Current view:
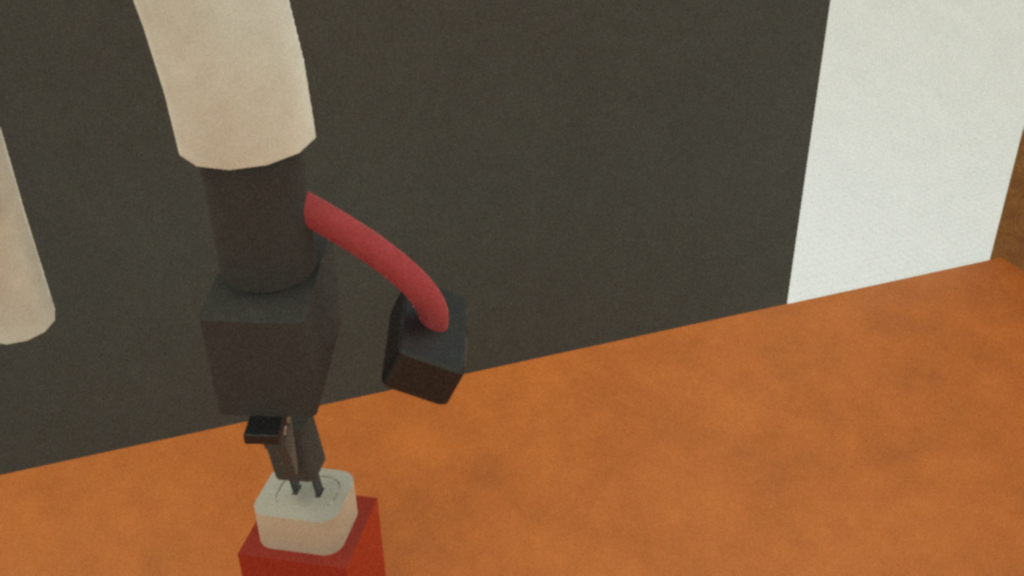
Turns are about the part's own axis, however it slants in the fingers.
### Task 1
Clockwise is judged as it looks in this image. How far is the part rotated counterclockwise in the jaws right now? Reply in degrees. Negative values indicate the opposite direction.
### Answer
-9
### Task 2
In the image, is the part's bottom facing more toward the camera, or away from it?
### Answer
Away
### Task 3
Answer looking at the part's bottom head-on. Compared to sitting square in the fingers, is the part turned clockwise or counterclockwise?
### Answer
Counterclockwise
